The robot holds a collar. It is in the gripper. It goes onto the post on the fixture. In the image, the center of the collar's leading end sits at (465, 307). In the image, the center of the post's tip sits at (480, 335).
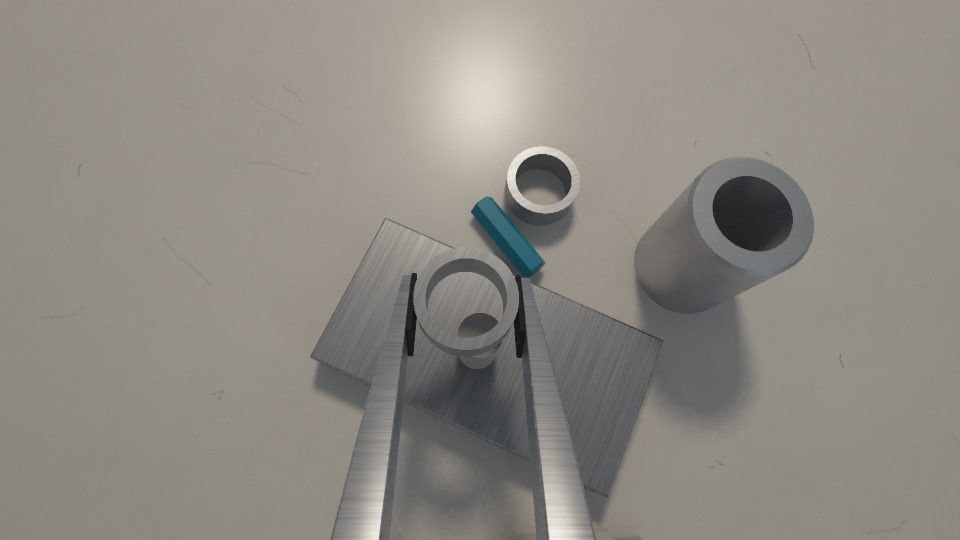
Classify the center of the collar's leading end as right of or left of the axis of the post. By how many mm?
4 mm left
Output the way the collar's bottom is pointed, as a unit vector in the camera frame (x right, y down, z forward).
[-0.04, 0.28, 0.96]
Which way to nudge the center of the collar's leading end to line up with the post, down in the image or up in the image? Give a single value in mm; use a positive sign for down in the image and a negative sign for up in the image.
6
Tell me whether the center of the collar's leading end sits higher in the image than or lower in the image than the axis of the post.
higher
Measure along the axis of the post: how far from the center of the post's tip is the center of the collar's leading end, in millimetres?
Can't tell exactly when looking along the axis: roughly 0 to 14 mm. A side view would help.
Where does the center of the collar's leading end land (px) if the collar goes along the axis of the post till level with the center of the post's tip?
(465, 313)
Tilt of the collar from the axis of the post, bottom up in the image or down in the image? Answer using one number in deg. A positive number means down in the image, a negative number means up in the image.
0
